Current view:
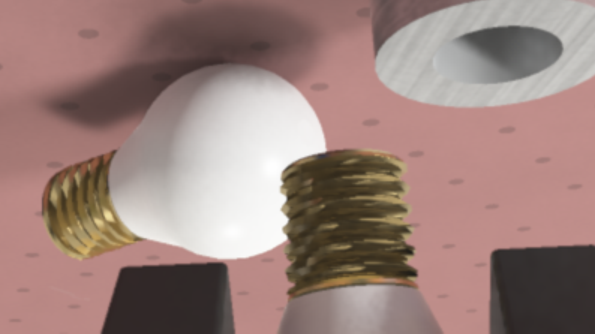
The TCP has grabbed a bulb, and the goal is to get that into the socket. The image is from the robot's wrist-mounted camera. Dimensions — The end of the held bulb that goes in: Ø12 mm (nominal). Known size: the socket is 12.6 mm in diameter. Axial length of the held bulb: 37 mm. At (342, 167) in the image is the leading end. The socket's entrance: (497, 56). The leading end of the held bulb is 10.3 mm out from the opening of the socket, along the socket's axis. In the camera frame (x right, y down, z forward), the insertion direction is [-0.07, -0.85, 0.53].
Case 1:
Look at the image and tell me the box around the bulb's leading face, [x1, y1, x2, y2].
[280, 147, 404, 186]
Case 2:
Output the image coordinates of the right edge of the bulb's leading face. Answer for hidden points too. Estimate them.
(404, 161)
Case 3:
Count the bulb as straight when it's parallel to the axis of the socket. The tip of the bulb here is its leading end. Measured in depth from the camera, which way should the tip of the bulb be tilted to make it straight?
Away from the camera
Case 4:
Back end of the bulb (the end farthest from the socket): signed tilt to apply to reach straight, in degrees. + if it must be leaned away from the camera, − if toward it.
-4°
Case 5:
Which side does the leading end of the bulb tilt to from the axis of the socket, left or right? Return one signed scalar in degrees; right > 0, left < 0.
-1
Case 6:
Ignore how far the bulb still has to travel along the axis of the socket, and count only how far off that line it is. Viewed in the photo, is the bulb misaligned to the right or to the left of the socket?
Left
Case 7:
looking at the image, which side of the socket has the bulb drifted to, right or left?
left
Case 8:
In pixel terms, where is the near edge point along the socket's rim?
(498, 26)
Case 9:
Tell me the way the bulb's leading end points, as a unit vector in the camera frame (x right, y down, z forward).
[-0.08, -0.88, 0.47]
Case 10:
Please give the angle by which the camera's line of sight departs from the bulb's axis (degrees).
73 deg
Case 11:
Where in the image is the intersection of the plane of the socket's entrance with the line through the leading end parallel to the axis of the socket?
(335, 66)
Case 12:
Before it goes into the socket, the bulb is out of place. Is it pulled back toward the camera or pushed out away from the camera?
Pulled back
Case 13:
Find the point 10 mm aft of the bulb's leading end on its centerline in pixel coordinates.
(352, 278)
